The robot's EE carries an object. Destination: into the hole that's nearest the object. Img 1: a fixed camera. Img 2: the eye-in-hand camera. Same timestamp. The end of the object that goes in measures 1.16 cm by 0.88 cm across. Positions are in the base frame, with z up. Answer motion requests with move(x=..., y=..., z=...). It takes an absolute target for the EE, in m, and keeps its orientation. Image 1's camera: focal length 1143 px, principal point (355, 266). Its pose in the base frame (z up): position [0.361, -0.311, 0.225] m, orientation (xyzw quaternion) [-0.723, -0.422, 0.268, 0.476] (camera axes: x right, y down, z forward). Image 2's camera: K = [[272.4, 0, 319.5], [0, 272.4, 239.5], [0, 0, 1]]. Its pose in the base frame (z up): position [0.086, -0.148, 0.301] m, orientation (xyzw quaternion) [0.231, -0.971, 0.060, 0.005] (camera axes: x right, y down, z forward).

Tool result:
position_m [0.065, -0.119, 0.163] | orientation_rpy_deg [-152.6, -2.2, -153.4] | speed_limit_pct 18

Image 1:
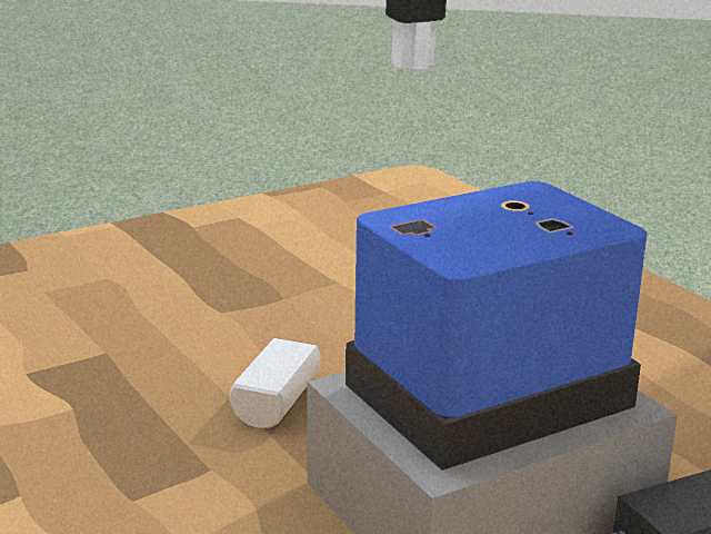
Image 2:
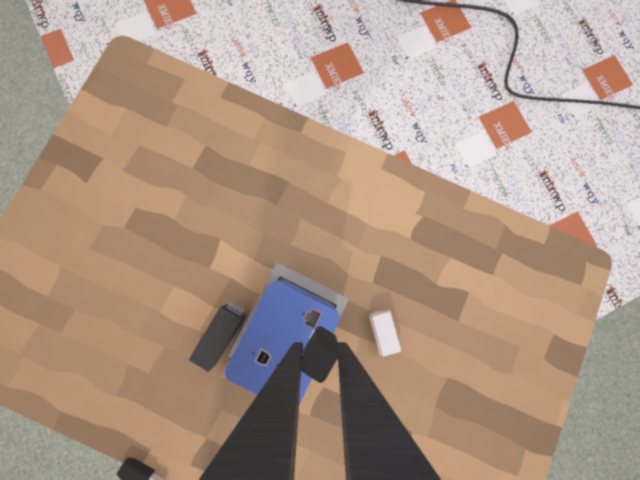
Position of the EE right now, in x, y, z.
[0.065, -0.119, 0.163]
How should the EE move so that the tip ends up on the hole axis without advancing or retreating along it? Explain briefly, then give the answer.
Now at [0.065, -0.119, 0.163]
Move by [0.004, 0.000, 0.000]
x: 0.065 + 0.004 = 0.069
y: -0.119 + 0.000 = -0.119
z: 0.163 + 0.000 = 0.163
So: move(x=0.069, y=-0.119, z=0.163)
